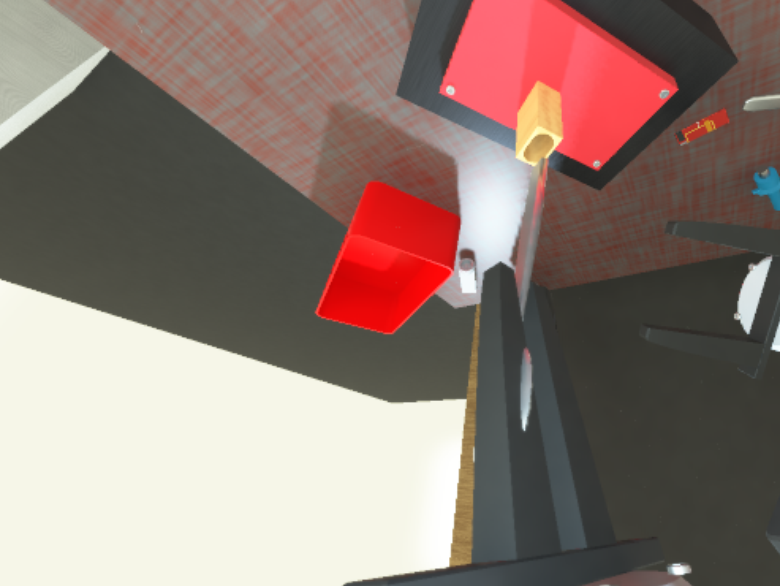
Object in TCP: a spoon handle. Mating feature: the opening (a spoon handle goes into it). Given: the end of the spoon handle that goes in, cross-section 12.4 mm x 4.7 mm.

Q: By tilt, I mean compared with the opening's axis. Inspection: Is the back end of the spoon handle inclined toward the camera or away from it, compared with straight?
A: The back end is inclined 11.0° toward the camera.
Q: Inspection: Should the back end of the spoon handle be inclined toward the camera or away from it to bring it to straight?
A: The back end should be inclined 11.0° away from the camera.
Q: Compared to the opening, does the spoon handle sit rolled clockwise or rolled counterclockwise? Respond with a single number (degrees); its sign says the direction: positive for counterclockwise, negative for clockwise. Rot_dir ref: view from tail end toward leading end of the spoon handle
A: -2.8
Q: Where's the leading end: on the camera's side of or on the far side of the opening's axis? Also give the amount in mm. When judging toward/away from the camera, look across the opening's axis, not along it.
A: 5.5 mm to the far side
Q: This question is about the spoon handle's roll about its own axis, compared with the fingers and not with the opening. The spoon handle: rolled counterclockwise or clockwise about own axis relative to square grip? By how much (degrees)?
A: 18.1 degrees counterclockwise
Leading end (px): (540, 162)
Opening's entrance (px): (538, 148)
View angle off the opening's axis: 38.5 degrees
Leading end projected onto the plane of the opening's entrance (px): (540, 156)
